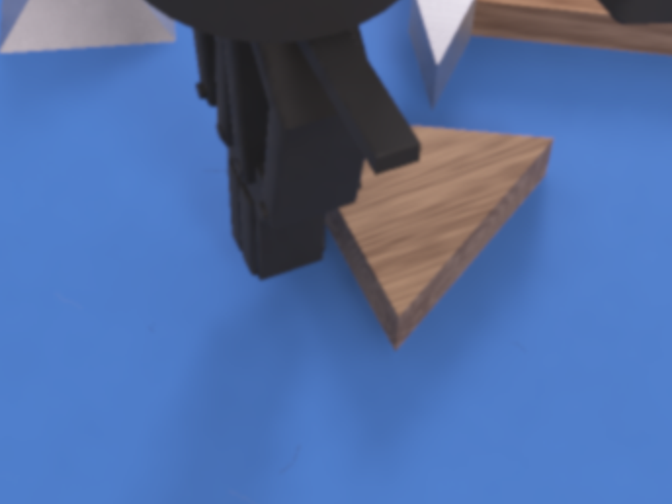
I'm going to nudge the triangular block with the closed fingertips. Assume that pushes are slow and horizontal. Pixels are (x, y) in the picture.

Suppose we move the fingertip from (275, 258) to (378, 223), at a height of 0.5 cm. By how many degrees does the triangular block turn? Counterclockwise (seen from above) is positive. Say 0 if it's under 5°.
0
